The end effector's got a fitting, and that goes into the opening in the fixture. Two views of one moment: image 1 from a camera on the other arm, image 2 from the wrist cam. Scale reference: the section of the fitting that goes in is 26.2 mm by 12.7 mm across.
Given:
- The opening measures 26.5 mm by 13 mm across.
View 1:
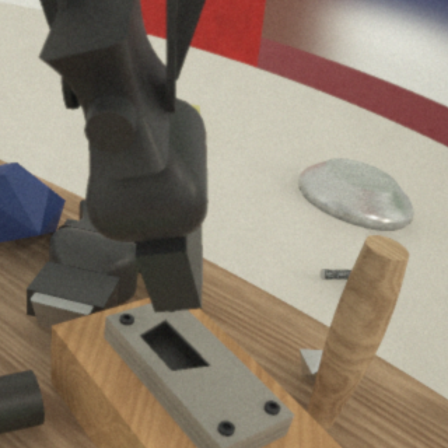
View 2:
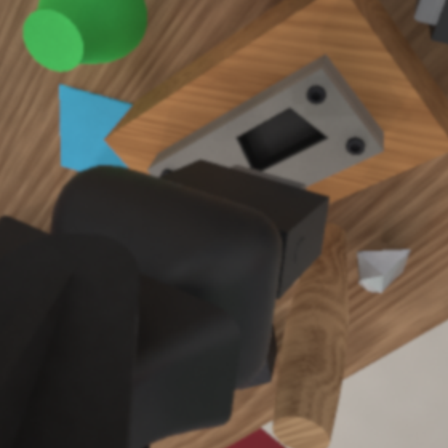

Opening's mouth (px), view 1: [171, 347]
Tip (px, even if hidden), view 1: [183, 280]
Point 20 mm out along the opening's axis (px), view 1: [180, 299]
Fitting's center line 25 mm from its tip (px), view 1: [167, 223]
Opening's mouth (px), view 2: [276, 140]
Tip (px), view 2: [268, 196]
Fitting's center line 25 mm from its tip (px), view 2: [218, 230]
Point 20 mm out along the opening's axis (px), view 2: [261, 181]
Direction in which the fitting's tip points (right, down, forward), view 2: [0.50, -0.13, 0.86]
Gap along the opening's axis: 25.5 mm
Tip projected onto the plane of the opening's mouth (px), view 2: [285, 142]
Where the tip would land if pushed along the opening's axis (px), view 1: [172, 341]
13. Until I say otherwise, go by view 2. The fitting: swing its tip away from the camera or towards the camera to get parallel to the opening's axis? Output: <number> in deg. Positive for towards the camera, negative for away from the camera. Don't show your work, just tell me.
15
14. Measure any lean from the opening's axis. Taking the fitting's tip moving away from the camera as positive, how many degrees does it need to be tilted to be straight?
-15°
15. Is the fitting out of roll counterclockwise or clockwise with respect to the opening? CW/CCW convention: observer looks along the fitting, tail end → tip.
Clockwise
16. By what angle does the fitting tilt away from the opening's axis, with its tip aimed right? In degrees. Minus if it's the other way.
19
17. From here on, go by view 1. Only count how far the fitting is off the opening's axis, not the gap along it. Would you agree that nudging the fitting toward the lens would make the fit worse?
No
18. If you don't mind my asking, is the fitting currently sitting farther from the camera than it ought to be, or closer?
farther
